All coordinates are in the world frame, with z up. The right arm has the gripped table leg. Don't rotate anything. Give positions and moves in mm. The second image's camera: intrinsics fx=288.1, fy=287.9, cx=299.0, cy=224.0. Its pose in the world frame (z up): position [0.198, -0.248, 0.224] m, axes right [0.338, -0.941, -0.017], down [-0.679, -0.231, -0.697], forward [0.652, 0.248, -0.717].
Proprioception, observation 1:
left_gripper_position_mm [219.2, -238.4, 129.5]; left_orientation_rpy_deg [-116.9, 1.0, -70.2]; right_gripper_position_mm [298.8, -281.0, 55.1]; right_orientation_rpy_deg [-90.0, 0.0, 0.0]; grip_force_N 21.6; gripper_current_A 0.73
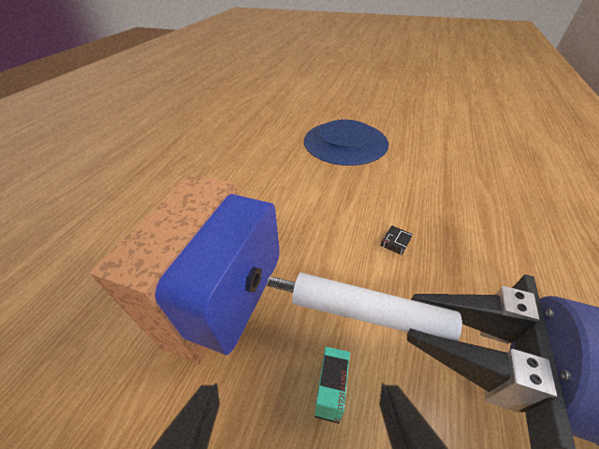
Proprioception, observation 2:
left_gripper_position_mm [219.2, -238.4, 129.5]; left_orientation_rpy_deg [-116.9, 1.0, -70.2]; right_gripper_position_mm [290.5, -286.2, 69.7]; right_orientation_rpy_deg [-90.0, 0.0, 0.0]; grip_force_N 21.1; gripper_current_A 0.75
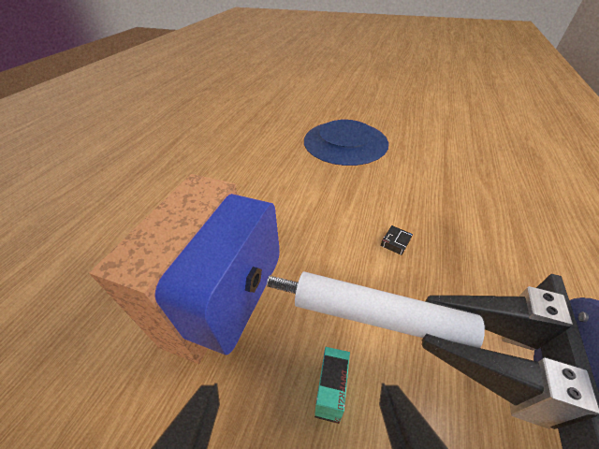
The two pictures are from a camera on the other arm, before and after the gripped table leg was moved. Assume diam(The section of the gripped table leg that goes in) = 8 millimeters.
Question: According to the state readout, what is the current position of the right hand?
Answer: [290.5, -286.2, 69.7]
